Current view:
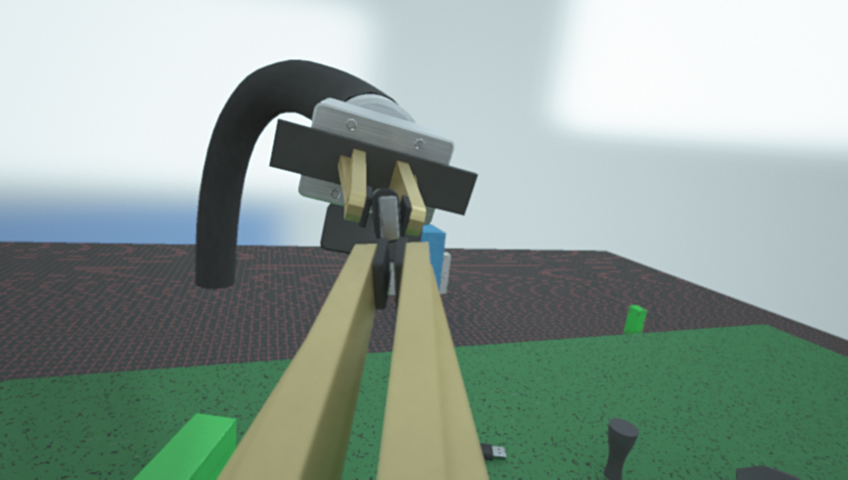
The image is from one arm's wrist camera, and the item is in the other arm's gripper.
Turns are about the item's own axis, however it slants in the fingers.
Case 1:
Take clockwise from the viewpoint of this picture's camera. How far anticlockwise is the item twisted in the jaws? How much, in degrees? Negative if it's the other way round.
17.6
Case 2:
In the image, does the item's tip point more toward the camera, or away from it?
toward
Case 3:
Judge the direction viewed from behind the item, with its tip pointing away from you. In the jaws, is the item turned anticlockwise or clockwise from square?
clockwise
